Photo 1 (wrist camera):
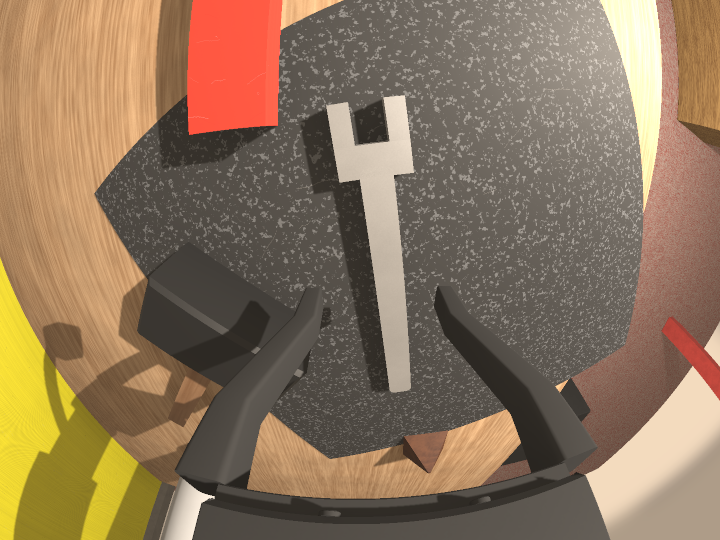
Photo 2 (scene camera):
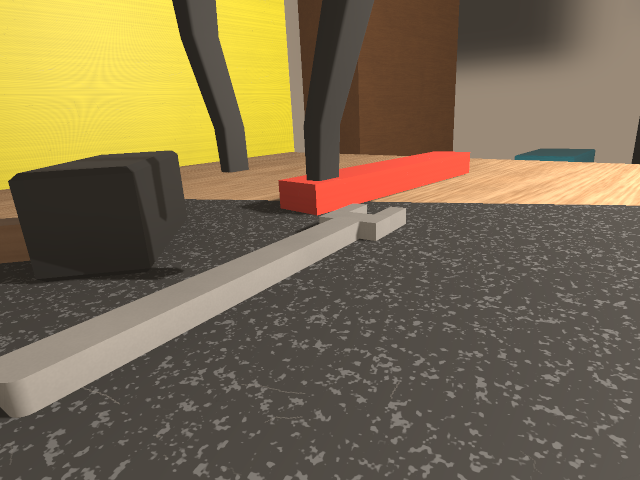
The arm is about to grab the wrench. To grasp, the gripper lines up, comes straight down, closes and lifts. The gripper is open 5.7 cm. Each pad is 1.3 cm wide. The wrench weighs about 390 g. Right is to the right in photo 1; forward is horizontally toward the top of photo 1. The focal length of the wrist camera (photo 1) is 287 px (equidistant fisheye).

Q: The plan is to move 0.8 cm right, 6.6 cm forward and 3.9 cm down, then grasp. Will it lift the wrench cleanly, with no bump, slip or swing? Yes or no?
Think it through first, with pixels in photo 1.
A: Open fingertips: [339, 153] and [443, 155]
Their height above the table: 0.7 cm
Way in: a finger hits the wrench at [339, 144].
Answer: No

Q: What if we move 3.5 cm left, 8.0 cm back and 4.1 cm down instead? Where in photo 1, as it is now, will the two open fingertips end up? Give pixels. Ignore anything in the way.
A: [291, 352] and [363, 353]

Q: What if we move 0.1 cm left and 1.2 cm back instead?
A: [321, 318] and [429, 316]

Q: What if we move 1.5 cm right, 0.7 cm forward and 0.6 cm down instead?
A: [352, 281] and [461, 279]

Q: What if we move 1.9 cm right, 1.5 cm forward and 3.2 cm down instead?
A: [359, 245] and [455, 245]

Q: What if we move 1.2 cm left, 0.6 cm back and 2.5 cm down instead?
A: [308, 283] and [405, 282]

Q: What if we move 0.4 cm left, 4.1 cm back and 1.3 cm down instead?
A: [322, 341] and [414, 340]
